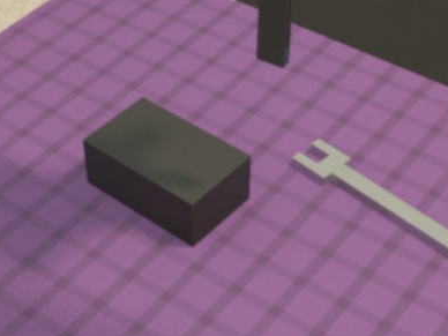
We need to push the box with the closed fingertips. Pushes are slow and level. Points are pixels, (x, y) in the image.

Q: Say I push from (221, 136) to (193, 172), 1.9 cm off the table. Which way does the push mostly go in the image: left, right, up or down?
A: down

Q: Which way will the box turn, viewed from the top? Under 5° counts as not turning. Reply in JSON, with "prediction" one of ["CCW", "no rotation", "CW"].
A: {"prediction": "CW"}
